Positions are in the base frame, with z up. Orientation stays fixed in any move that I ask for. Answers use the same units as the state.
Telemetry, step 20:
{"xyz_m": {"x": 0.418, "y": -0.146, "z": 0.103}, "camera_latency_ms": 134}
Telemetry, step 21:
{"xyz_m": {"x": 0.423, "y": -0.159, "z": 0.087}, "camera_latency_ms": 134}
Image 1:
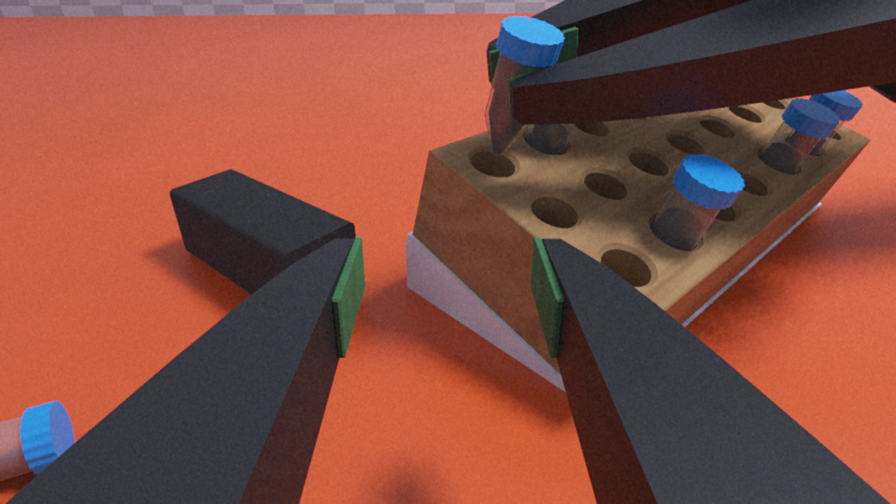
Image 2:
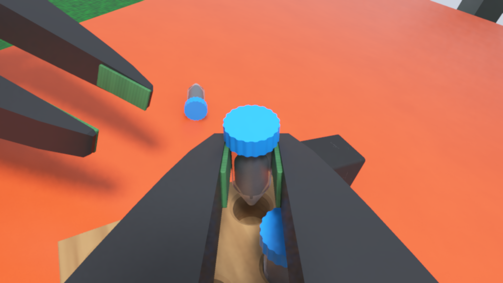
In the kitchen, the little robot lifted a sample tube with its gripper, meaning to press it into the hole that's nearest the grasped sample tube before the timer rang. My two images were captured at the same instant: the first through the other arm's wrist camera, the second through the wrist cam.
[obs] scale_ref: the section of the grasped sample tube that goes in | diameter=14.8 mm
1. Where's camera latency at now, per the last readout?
134 ms

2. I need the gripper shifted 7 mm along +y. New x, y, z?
{"x": 0.423, "y": -0.152, "z": 0.087}

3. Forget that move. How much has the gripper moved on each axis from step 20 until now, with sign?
{"x": 0.005, "y": -0.013, "z": -0.016}
